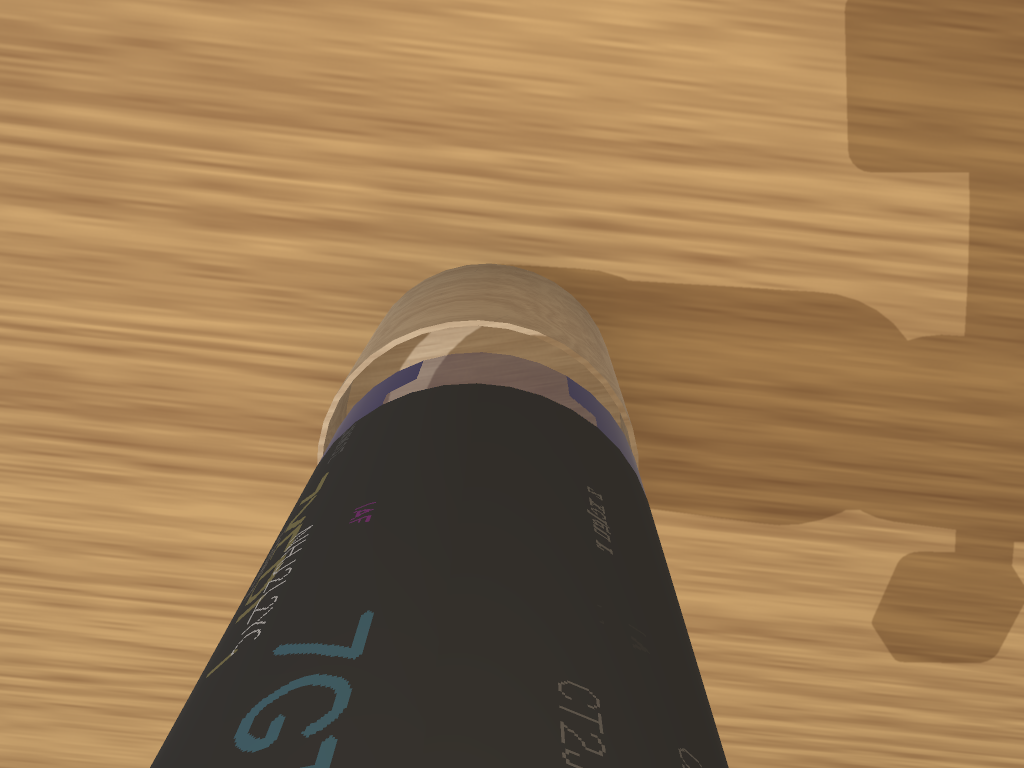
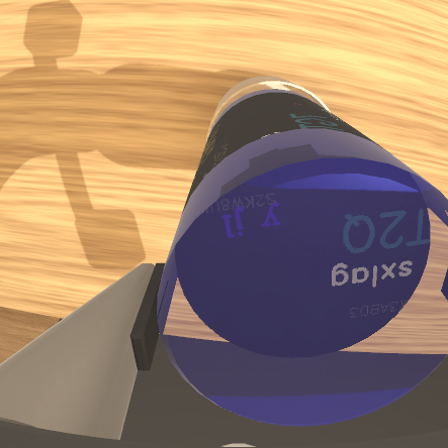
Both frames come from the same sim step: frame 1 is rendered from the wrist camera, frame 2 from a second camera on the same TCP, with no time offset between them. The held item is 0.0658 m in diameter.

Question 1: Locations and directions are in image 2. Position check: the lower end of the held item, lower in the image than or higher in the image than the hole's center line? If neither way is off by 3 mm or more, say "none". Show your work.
Leading end at (273, 154), hole at (274, 148)
Gap along the axis ≈ 11.7 mm
Pushed straight in, it lands at (271, 148)
Its miss has a component of 0.3 px down in the image
Scale that way ≈ 1.84 px/mm
Offset = 0.3 / 1.84 = 0.2 mm
=> none
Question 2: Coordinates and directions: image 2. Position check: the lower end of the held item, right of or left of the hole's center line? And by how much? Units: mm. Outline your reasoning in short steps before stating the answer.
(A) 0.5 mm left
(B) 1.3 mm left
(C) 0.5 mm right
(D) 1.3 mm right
Leading end at (273, 154), hole at (274, 148)
Gap along the axis ≈ 11.7 mm
Pushed straight in, it lands at (271, 148)
Its miss has a component of 2.5 px left
Scale that way ≈ 1.9 px/mm
Offset = 2.5 / 1.9 = 1.3 mm
=> B
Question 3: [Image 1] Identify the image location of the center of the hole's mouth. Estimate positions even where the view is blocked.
(477, 475)
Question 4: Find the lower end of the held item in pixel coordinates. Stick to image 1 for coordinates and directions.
(481, 499)
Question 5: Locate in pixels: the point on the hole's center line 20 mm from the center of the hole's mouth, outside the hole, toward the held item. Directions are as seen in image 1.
(472, 520)
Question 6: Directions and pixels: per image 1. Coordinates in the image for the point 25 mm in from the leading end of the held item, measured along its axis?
(474, 565)
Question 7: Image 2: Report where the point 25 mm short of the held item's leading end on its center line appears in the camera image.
(278, 168)
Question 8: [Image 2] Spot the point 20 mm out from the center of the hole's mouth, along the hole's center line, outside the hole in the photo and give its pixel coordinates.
(277, 158)
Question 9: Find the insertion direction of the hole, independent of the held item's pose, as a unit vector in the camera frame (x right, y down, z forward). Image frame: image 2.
[0.04, -0.46, 0.89]
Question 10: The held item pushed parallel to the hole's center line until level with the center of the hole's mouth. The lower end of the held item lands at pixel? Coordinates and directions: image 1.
(483, 475)
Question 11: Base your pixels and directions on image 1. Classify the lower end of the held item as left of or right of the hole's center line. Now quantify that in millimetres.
Right, 1.3 mm
